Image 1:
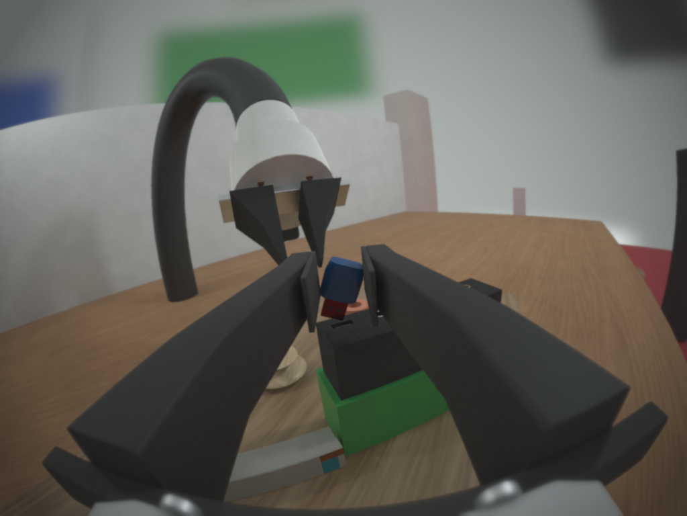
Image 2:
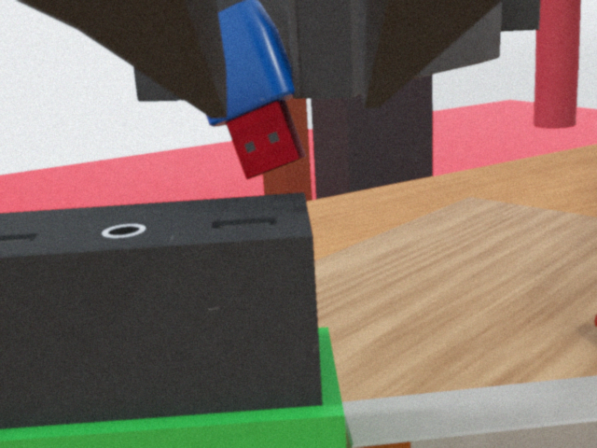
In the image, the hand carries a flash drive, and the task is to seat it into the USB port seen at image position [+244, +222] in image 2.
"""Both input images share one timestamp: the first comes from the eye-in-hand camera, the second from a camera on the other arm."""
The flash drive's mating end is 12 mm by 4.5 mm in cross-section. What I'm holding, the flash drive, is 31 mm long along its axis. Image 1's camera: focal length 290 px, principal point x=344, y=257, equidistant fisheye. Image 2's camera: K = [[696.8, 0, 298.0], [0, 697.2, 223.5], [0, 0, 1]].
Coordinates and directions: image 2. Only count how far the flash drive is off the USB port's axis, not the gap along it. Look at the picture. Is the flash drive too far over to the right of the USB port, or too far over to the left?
right
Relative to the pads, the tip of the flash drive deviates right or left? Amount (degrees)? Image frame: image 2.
Right, 20 degrees
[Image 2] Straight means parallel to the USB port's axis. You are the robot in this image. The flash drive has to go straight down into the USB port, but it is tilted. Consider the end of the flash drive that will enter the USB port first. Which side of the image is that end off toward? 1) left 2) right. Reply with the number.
2
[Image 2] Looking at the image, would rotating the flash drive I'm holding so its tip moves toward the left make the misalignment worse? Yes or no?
No
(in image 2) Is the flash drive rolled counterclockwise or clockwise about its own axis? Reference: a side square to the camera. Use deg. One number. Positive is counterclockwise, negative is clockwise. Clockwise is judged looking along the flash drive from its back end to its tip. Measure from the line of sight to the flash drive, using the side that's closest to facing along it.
-23
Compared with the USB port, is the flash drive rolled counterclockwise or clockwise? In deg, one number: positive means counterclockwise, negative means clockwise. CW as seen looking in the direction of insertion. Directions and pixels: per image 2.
-21
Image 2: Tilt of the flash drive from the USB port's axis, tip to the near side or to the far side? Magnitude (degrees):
Near side, 15 degrees
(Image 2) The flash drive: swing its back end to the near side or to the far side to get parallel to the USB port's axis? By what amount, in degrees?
Near side, 15 degrees
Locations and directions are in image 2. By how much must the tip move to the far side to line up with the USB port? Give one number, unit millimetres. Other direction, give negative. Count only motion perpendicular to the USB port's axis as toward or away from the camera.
-5
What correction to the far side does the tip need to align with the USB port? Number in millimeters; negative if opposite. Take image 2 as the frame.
-5
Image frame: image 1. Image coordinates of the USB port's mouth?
x=342, y=324
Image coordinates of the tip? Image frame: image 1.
x=331, y=316
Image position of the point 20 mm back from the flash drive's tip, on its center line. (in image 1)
x=341, y=282
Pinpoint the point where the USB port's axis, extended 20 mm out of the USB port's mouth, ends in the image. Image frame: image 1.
x=338, y=290
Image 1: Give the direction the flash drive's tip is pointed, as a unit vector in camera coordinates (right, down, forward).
[-0.25, 0.90, 0.35]
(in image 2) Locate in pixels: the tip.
x=276, y=169
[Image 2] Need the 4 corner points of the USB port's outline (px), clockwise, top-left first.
x=212, y=221, x=276, y=216, x=277, y=224, x=210, y=228
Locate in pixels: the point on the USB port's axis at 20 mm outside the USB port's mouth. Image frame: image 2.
x=235, y=118
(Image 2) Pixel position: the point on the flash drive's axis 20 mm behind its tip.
x=240, y=72
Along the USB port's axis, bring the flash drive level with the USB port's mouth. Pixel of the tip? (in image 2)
x=279, y=212
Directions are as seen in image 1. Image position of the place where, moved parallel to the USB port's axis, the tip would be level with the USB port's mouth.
x=333, y=331
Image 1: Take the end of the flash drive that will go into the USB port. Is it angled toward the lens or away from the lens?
Away from the lens
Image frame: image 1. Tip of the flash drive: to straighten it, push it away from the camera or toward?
Toward
